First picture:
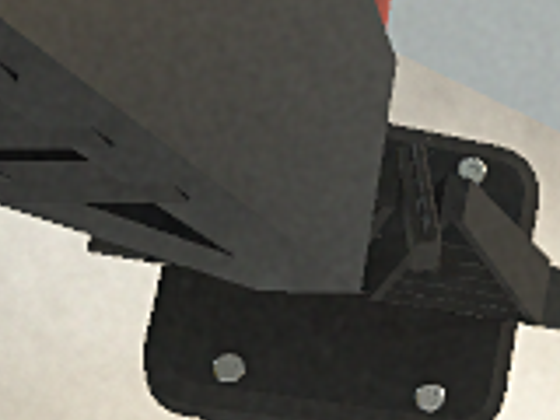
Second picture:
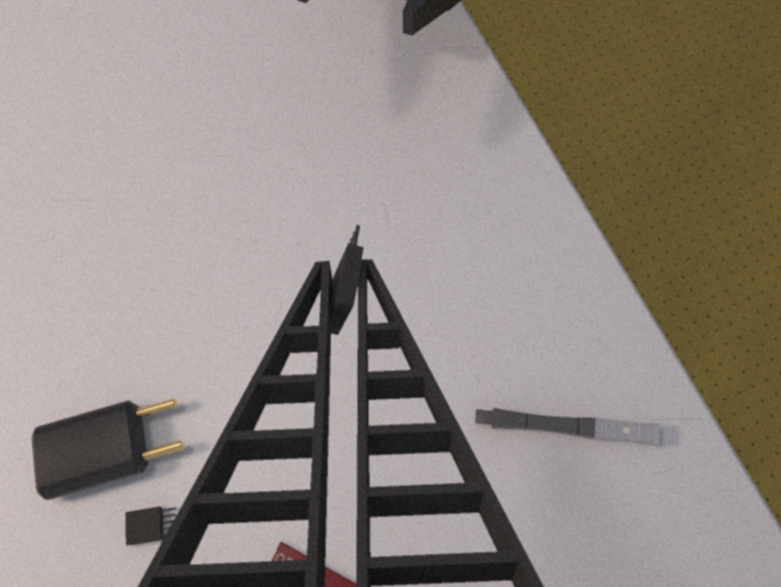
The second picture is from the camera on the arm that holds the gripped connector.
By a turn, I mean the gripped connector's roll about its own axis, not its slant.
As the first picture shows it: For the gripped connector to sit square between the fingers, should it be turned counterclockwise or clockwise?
Clockwise
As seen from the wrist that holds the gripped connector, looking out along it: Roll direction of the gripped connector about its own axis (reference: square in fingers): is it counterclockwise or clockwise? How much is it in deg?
19° clockwise
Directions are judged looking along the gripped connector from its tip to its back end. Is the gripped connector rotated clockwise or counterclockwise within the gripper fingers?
Counterclockwise
